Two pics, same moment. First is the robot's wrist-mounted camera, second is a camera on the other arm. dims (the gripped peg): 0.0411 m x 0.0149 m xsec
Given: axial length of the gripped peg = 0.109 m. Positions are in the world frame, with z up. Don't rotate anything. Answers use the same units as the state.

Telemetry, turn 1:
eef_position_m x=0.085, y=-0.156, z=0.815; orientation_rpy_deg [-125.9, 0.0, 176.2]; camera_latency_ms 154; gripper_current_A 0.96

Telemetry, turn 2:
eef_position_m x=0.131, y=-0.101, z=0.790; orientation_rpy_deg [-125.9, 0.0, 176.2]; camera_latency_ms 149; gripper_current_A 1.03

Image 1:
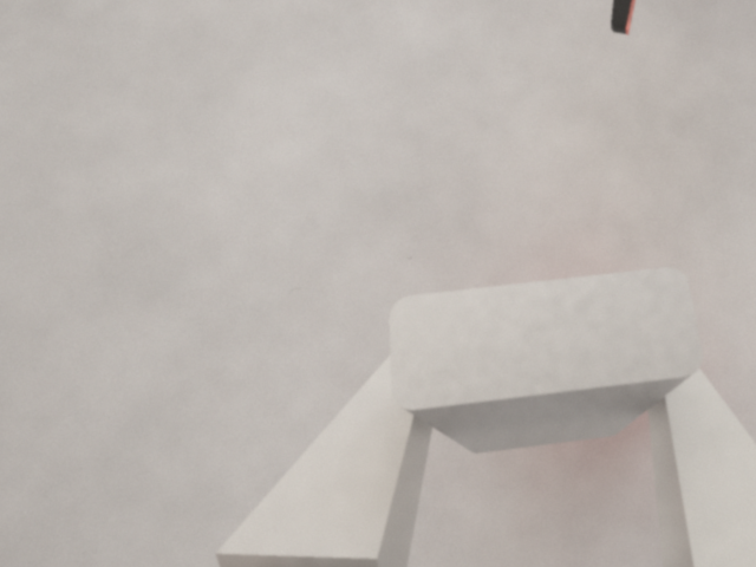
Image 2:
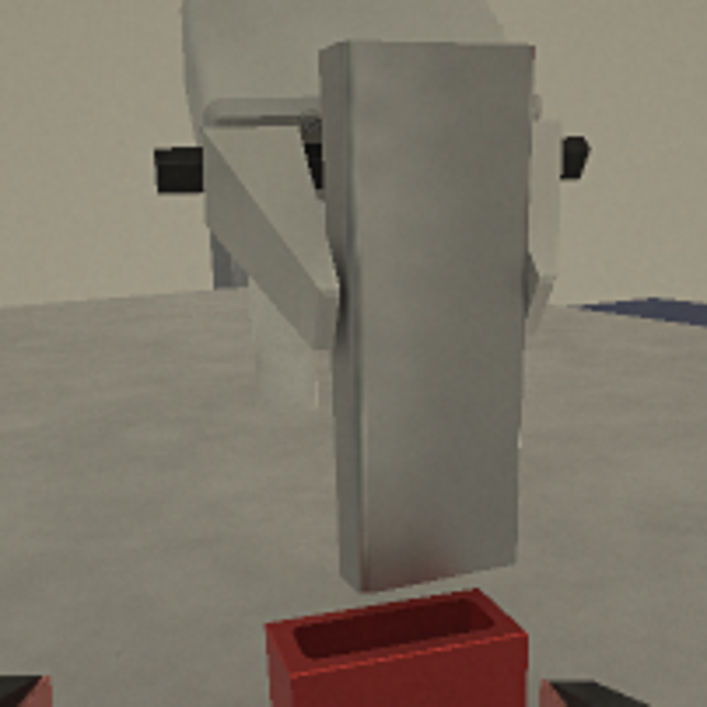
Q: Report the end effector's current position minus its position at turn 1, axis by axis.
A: x=0.046, y=0.055, z=-0.025
